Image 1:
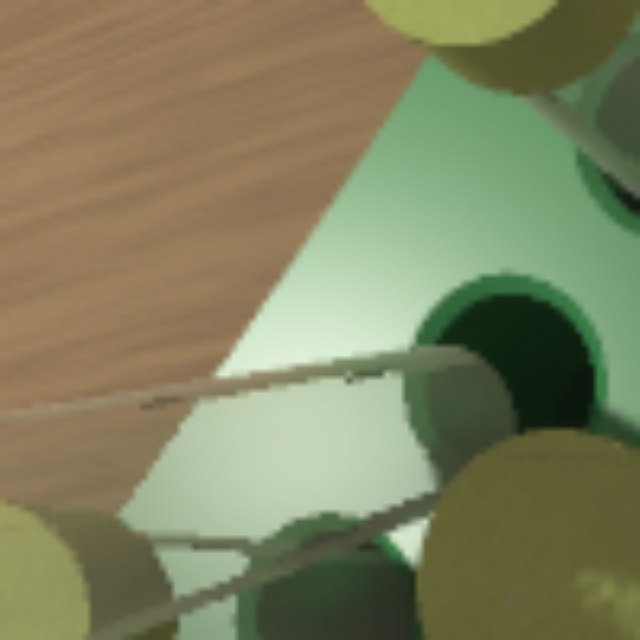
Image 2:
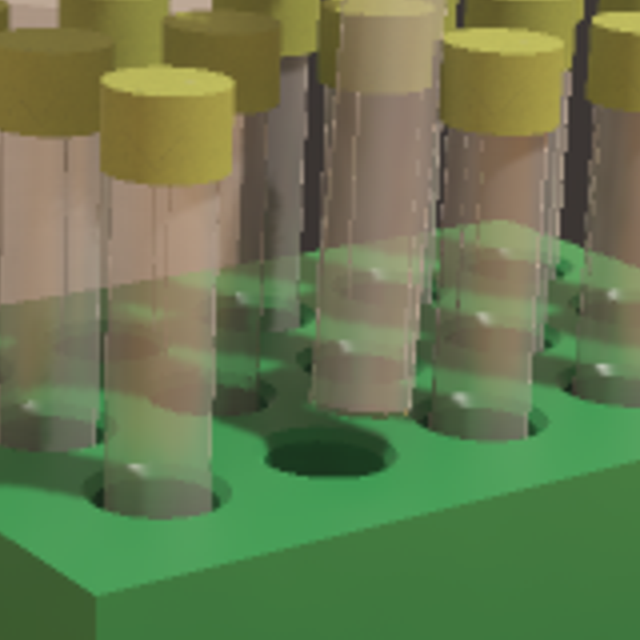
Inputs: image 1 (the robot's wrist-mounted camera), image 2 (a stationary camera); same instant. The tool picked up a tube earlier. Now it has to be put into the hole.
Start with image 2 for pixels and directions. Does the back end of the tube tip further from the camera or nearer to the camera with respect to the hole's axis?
Further

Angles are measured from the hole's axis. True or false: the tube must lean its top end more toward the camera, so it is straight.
True

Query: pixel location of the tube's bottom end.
(360, 410)

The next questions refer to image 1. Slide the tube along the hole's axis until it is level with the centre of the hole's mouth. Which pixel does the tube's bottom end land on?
(465, 428)

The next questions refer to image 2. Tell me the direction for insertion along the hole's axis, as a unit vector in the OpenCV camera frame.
[-0.03, 0.96, 0.28]

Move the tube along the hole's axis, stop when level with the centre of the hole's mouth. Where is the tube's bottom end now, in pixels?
(358, 445)

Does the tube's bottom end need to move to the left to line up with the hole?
Yes

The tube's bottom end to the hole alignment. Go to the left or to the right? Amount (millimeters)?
5 mm left

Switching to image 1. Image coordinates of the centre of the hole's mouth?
(503, 383)

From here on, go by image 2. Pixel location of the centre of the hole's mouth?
(325, 452)

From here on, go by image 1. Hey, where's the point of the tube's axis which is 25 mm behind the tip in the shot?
(335, 453)

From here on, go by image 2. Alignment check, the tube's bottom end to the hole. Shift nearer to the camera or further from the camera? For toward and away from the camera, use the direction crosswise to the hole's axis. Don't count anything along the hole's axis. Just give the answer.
Nearer

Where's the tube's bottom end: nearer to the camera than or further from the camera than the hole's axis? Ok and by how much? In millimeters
3 mm further

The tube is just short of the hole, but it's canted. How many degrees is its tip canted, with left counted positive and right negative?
+2°

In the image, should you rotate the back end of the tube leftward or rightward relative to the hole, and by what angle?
Leftward, 2°

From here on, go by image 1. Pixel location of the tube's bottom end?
(446, 423)

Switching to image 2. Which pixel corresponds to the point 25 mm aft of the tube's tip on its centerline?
(375, 232)

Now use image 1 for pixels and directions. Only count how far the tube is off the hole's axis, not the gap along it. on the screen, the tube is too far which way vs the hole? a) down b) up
a
